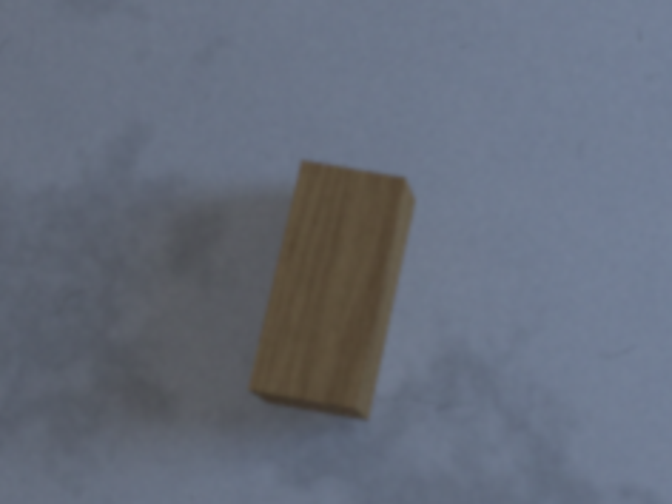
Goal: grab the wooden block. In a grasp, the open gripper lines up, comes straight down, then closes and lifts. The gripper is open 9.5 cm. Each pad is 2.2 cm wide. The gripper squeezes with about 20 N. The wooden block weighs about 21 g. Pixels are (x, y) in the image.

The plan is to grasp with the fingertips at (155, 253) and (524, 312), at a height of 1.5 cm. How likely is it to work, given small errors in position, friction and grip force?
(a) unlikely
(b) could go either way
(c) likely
c
